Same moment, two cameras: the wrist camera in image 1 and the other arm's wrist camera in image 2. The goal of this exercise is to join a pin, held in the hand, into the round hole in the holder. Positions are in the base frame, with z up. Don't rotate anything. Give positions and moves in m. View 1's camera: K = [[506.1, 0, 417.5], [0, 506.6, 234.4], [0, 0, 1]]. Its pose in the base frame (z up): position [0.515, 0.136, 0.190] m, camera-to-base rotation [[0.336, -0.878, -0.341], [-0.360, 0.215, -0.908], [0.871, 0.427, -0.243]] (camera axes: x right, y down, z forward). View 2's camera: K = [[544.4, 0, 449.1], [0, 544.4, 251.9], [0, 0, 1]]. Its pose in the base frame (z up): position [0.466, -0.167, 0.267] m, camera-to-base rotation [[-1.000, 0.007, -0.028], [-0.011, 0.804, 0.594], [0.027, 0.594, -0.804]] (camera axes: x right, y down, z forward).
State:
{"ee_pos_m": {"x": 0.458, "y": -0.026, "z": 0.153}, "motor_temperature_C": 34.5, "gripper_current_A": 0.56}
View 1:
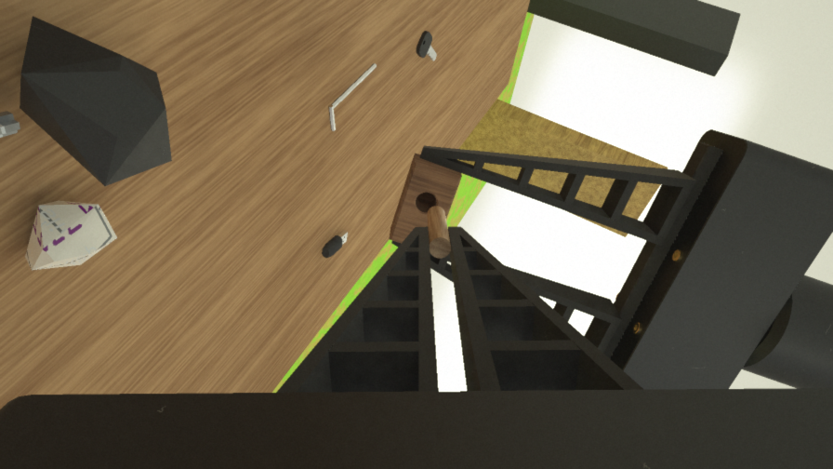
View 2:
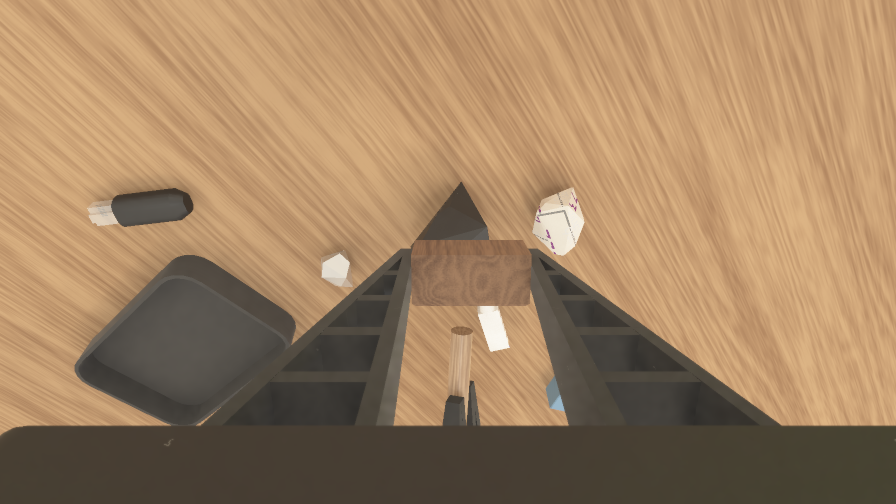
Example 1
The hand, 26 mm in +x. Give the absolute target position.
{"x": 0.484, "y": -0.026, "z": 0.153}

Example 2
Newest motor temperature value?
34.5 C
